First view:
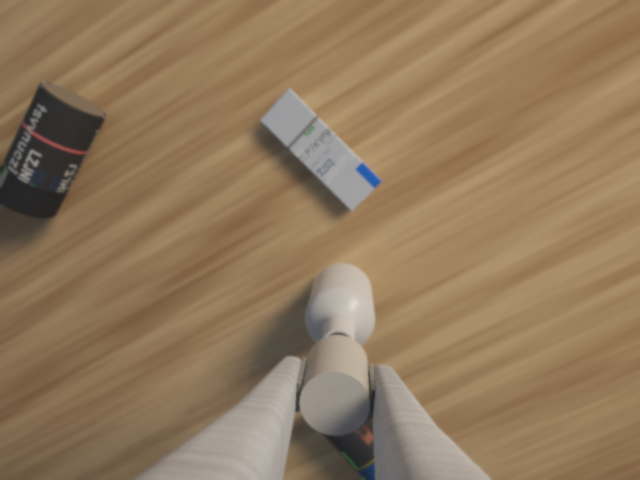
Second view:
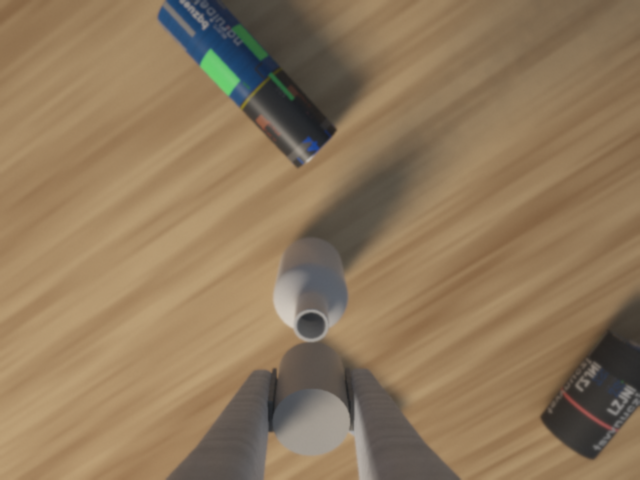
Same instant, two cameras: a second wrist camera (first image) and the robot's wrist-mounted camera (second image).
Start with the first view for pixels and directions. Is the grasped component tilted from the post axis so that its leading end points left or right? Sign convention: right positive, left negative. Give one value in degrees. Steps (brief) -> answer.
Leading end at (337, 362)
20 mm back along its center line: (335, 399)
If it were straight, that would be at (335, 399)
The difference has a component of 0.0 px right
At about 3.97 px/mm, that's 0.0 / 3.97 = 0.0 mm
Its back end leans asin(0.0 / 20) = 0° that way
Final answer: 0

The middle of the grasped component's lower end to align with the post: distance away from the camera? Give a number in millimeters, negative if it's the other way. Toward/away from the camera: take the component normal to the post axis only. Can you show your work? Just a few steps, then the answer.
The first view: leading end at (337, 362), post at (338, 344)
The second view: leading end at (311, 370), post at (311, 325)
Let g be the gap along the axis, d the offset away from the first view's camera, and s the offset to the right in the first view
s ≈ 0.2 mm
In the first view it looks 5.0 mm out along the axis: 0.42 g + 0.91 d = 5.0
In the second view it looks 11.9 mm out along the axis: 0.43 g - 0.9 d + 0.01 s = 11.9
Solving: g = 19.9 mm, d = -3.7 mm
Final answer: 3.7
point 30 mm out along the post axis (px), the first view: (334, 391)
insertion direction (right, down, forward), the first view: [0.07, -0.21, 0.98]
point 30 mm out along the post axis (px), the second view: (311, 378)
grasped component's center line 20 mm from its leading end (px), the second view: (311, 416)
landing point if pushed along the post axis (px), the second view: (310, 336)
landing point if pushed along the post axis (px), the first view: (339, 334)
